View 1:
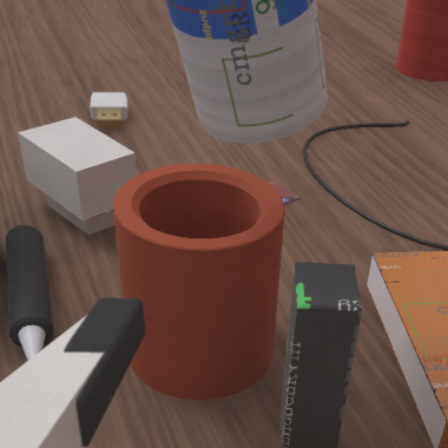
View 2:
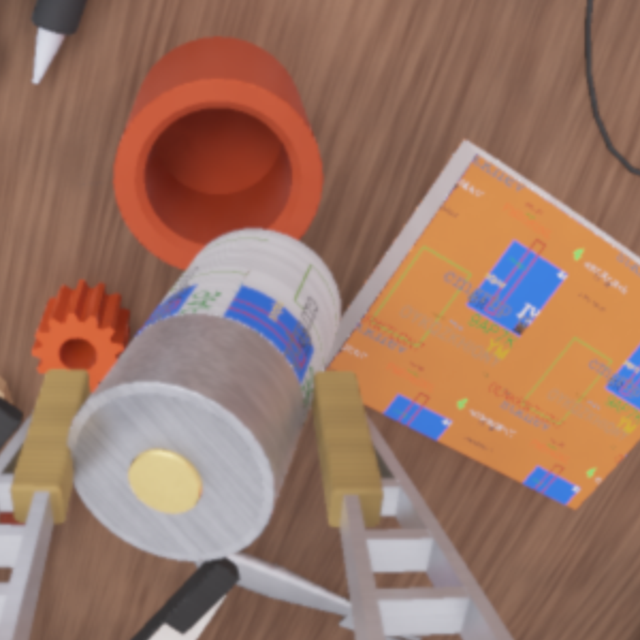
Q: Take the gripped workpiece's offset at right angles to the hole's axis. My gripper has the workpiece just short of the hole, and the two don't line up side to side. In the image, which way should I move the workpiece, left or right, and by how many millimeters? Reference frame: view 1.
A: Left, 16 mm
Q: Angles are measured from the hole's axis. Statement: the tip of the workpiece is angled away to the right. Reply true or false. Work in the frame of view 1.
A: true
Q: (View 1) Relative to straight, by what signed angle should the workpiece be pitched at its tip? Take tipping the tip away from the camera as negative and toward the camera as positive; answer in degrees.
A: +8.6°
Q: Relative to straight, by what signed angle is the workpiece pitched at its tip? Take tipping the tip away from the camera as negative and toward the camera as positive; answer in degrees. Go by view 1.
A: -8.6°
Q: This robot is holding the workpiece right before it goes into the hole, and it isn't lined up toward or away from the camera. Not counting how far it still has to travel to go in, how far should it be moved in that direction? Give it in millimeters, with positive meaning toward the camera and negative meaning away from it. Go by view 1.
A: -7 mm
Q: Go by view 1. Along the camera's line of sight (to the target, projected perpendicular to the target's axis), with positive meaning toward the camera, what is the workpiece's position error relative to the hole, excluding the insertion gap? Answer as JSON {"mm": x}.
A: {"mm": 7}
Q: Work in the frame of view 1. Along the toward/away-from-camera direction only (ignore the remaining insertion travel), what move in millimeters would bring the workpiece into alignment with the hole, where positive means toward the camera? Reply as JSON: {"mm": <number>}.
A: {"mm": -7}
